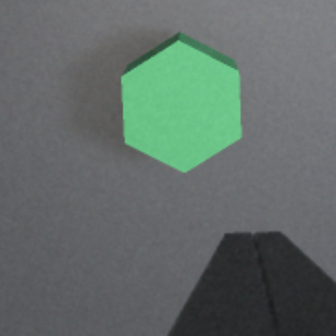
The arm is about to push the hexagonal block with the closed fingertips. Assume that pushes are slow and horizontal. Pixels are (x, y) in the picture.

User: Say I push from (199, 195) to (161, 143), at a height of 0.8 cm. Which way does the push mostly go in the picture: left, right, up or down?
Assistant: up

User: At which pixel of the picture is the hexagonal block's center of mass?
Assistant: (182, 99)

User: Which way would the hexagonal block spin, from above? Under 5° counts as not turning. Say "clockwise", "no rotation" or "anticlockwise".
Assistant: clockwise
